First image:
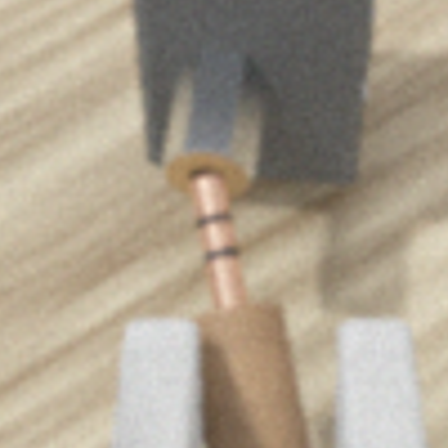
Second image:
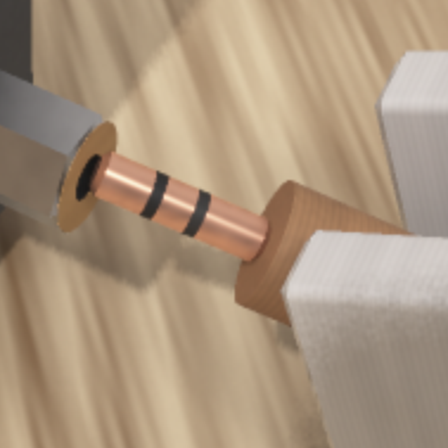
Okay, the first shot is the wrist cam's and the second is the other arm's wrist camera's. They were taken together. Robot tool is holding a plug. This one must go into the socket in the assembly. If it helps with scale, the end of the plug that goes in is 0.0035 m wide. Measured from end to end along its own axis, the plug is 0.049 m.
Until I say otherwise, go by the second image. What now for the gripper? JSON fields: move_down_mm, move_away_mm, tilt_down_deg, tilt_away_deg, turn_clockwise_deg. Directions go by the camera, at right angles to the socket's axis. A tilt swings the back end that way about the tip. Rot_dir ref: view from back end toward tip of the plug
{"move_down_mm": 0.7, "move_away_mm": 0.8, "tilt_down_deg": 1, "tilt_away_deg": -27, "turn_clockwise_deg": 0}
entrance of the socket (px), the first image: [206, 177]
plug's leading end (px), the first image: [206, 176]
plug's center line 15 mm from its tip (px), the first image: [234, 325]
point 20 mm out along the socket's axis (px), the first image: [176, 357]
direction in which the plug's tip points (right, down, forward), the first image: [-0.20, -0.89, 0.40]
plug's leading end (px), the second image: [95, 170]
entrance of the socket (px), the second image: [87, 177]
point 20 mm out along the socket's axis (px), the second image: [325, 285]
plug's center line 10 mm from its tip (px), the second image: [216, 222]
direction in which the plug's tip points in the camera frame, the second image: [-0.92, -0.34, -0.20]
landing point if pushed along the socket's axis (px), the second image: [88, 167]
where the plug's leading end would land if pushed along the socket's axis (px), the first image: [207, 171]
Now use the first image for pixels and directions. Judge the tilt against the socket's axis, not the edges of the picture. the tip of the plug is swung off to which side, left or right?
left
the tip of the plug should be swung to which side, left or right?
right
